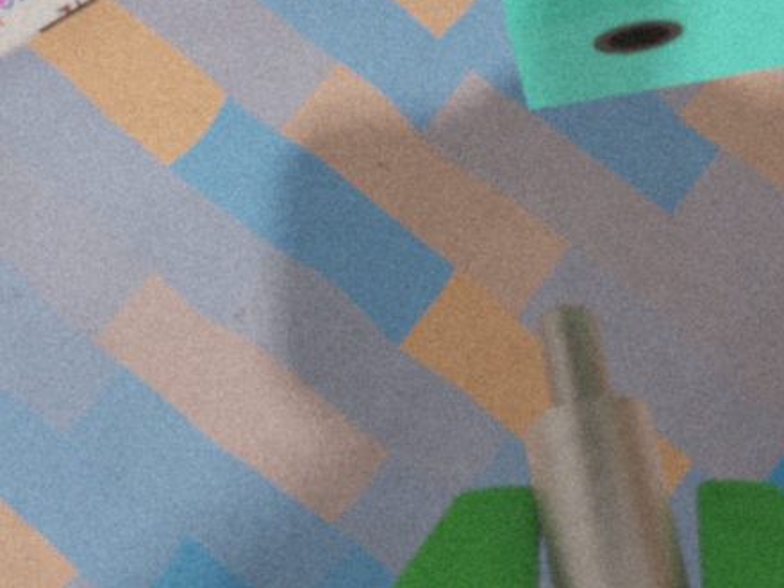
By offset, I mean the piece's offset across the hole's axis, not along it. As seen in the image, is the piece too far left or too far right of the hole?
Too far left
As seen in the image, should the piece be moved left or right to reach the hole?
Right
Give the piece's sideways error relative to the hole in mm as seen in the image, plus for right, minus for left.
-11 mm
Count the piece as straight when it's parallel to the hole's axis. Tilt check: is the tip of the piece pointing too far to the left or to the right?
left
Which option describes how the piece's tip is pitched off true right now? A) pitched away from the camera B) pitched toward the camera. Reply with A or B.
A
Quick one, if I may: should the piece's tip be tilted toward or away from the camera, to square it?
Toward
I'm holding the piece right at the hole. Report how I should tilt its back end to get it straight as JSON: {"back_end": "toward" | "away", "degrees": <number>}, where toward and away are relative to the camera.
{"back_end": "away", "degrees": 17}
